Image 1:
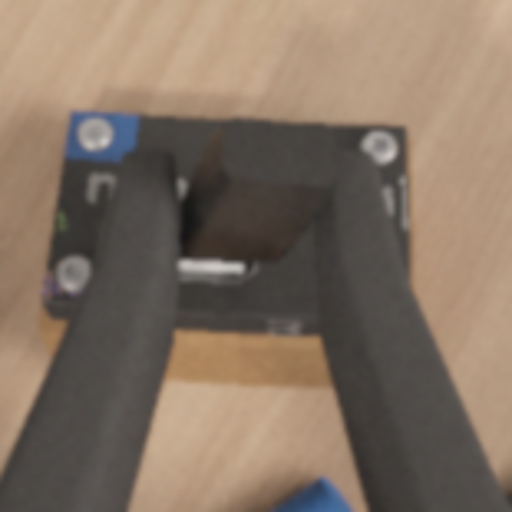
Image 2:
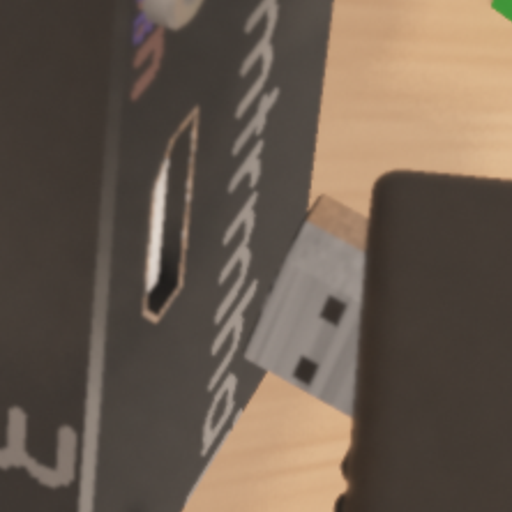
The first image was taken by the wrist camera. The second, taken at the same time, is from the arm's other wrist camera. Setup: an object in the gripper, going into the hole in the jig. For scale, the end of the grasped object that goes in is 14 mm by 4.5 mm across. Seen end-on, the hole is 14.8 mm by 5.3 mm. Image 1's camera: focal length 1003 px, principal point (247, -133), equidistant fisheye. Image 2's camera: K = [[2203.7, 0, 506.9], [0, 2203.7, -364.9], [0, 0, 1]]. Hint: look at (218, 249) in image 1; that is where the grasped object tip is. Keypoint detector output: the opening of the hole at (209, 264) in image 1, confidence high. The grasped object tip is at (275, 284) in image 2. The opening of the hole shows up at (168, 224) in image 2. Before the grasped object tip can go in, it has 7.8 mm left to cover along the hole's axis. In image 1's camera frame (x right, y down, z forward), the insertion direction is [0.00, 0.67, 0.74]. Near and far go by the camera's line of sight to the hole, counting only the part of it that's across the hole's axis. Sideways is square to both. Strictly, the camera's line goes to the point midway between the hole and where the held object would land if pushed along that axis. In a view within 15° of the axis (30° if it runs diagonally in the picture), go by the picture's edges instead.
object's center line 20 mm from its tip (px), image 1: (247, 205)
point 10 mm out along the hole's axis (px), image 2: (309, 274)
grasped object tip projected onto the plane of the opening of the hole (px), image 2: (166, 246)
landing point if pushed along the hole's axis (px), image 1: (219, 265)
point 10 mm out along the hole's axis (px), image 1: (207, 244)
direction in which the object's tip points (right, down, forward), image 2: [-0.88, -0.45, 0.12]
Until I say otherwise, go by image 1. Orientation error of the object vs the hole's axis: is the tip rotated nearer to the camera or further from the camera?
further
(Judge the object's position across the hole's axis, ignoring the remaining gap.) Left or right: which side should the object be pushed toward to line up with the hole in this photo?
left
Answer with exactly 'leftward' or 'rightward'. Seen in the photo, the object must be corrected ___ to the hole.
leftward
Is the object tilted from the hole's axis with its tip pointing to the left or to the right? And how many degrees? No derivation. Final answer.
left, 13.1°
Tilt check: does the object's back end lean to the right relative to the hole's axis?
yes
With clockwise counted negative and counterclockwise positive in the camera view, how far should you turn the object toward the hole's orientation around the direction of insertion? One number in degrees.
-2.9°
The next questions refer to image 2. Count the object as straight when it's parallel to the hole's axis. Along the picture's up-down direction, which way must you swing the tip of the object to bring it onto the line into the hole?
Downward
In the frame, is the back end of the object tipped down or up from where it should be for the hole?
down
